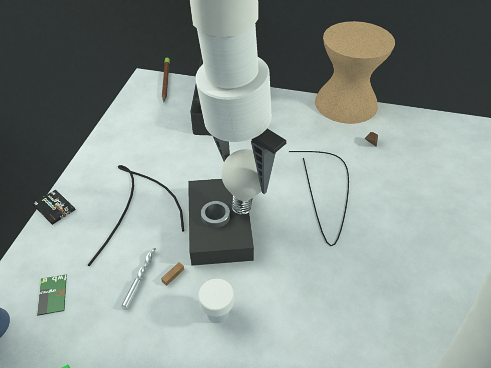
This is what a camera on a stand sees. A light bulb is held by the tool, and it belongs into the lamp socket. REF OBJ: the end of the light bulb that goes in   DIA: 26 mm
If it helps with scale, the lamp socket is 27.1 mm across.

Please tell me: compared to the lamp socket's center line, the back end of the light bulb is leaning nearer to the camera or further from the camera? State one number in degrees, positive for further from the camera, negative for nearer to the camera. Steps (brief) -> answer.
If it were straight, the light bulb would be seen about 40° from end-on
It's seen about 45° from end-on
Its back end leans 45 - 40 = 5° further from the camera, so its leading end points nearer to the camera
Answer: 5
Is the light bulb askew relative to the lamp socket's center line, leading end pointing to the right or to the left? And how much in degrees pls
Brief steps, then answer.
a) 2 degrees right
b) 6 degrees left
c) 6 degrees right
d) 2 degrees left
Leading end at (241,207)
50 mm back along its center line: (244,179)
If it were straight, that would be at (241,181)
The difference has a component of 3.9 px to the right
At about 0.81 px/mm, that's 3.9 / 0.81 = 4.8 mm
Its back end leans asin(4.8 / 50) = 6° that way, so its leading end points to the left
Answer: b
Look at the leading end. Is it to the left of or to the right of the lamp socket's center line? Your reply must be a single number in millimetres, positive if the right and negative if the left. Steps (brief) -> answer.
Leading end at (241,207), lamp socket at (215,211)
Gap along the axis ≈ 1.6 mm
Pushed straight in, it lands at (241,208)
Its miss has a component of 26.1 px to the right
Scale that way ≈ 0.77 px/mm
Offset = 26.1 / 0.77 = 33.9 mm
Answer: 33.9
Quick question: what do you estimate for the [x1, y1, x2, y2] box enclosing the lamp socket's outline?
[204, 203, 225, 219]
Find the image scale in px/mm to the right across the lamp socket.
0.8
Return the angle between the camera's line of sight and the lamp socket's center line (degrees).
40 degrees
